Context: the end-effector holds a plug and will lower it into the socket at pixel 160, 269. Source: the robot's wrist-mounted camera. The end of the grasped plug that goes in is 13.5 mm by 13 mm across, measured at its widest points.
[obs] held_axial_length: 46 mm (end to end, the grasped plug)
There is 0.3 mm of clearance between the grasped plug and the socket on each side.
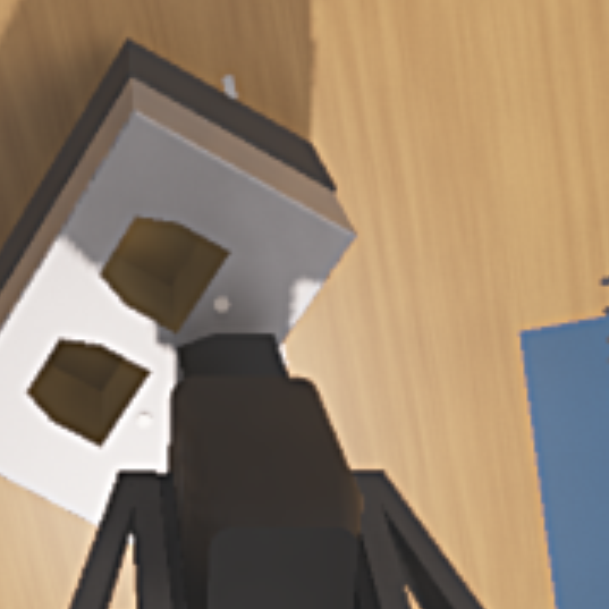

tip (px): (223, 377)
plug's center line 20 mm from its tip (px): (244, 455)
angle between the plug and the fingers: 16°
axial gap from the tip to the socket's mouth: 1.7 mm
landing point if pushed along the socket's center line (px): (222, 371)
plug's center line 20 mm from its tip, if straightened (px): (237, 452)
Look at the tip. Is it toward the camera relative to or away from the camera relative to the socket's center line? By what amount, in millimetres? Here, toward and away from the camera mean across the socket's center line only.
16.1 mm away
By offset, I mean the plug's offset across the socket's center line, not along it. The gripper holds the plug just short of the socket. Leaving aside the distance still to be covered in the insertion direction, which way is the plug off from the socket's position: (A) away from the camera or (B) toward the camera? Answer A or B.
A
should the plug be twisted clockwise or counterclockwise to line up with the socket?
clockwise
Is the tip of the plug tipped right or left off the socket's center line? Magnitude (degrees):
2° left
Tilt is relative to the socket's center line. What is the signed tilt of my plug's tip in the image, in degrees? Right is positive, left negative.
-2°
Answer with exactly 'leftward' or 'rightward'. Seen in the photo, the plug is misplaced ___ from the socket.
rightward
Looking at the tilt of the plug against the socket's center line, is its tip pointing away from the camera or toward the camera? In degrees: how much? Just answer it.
2° toward
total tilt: 3°
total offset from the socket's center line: 17.3 mm
